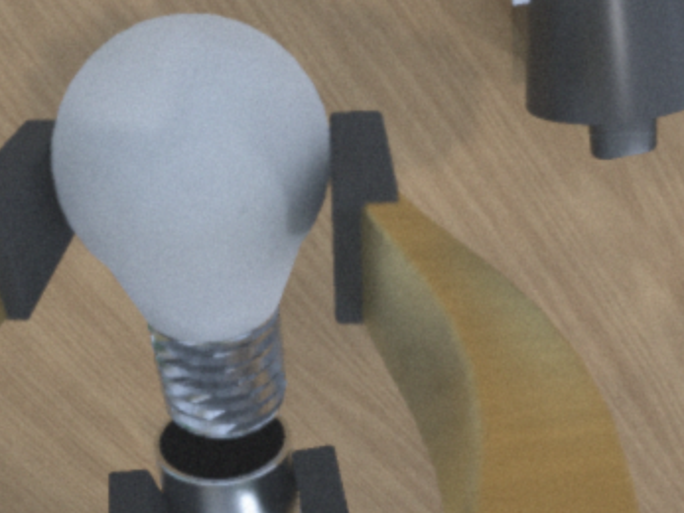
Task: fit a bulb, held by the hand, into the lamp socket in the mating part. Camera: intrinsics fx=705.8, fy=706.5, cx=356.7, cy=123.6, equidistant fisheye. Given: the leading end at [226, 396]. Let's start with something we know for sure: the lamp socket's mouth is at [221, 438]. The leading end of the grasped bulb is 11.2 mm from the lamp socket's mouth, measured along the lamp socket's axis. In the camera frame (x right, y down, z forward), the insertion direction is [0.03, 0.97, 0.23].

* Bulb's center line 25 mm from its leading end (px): [210, 301]
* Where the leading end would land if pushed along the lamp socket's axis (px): [232, 437]
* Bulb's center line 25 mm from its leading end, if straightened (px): [211, 289]

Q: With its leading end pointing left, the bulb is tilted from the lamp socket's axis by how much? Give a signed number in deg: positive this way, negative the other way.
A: -1

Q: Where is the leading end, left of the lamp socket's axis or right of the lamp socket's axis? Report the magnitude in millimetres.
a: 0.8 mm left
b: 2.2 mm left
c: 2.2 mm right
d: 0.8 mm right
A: c

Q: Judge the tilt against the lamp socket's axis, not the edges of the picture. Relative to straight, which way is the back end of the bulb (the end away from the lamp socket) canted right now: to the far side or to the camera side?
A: Camera side

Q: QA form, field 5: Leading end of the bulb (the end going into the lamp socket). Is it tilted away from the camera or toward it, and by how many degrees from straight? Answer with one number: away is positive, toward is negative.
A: 9°
